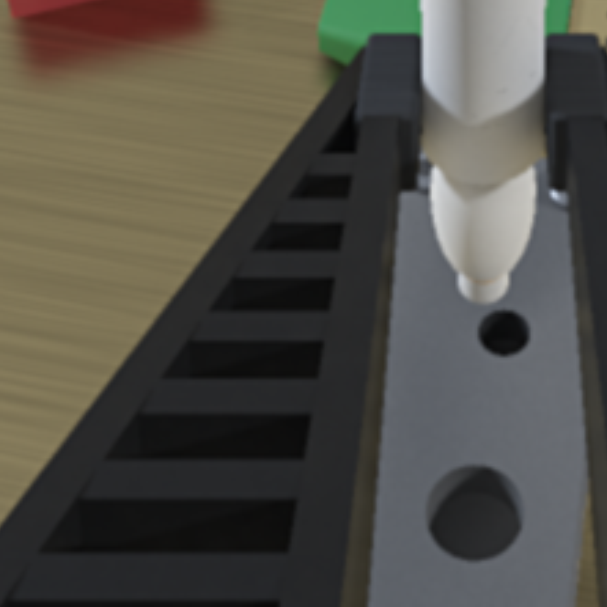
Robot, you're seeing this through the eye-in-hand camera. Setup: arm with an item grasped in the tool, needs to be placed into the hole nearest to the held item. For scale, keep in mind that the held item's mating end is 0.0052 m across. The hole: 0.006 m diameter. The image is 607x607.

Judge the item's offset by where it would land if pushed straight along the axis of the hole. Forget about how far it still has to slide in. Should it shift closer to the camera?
No
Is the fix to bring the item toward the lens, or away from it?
Away from the lens, 1.5 mm.
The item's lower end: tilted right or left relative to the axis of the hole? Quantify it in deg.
0.0 degrees
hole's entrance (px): (504, 332)
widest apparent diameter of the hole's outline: 53 px
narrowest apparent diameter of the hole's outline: 47 px
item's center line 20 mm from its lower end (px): (483, 164)
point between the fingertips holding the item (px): (483, 68)
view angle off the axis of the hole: 32.9 degrees
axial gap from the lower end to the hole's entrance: 1.14 cm
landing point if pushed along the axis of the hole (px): (483, 344)
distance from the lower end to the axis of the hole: 0.27 cm
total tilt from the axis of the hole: 0.0 degrees
